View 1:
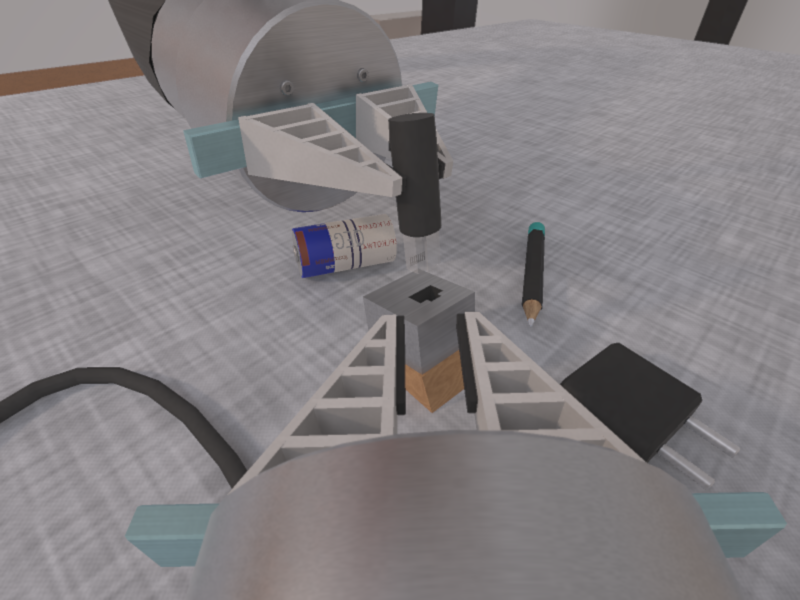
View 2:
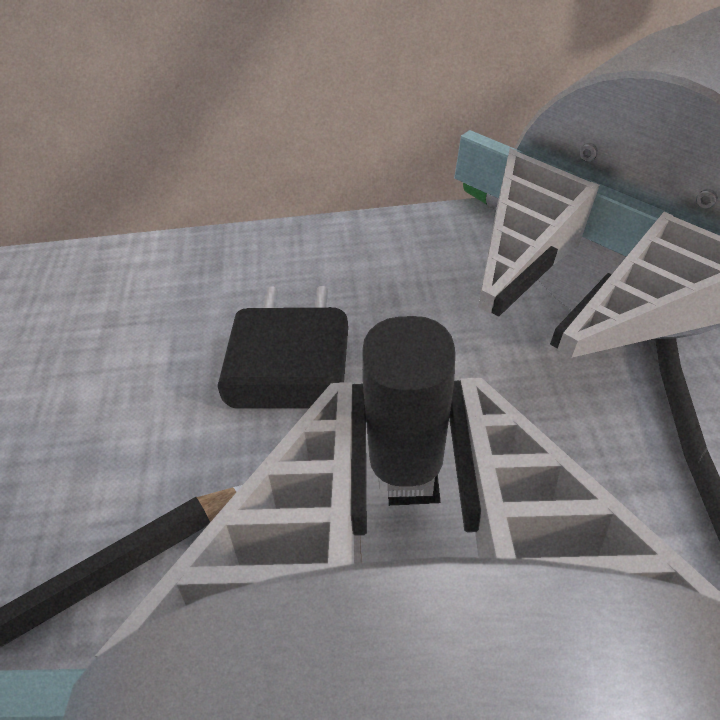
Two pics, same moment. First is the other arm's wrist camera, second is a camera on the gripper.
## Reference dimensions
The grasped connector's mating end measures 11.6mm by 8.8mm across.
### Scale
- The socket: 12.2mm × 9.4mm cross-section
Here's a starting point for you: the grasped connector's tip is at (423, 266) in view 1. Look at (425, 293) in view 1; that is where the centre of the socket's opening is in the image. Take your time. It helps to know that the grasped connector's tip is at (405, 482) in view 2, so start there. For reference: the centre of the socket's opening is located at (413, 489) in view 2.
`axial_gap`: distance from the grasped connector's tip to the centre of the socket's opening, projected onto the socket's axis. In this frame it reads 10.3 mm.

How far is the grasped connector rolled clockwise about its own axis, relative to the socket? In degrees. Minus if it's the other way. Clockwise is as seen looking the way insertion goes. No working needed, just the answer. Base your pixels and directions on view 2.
1
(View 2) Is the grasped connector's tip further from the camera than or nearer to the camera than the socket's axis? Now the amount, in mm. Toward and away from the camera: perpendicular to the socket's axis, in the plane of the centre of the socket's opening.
2.5 mm nearer
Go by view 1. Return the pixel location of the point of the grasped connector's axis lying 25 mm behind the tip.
(418, 202)
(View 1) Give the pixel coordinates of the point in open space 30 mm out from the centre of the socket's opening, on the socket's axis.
(419, 220)
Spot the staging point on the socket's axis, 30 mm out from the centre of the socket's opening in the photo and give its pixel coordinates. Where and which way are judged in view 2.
(416, 433)
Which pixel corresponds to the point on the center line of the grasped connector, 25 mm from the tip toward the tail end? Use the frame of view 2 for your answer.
(406, 432)
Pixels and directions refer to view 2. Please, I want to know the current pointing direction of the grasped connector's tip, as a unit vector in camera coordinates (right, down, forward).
[0.05, 0.54, 0.84]
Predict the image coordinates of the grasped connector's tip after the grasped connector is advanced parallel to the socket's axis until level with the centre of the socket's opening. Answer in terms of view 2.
(404, 499)
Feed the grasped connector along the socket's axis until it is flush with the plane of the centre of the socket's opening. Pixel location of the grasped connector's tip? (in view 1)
(425, 289)
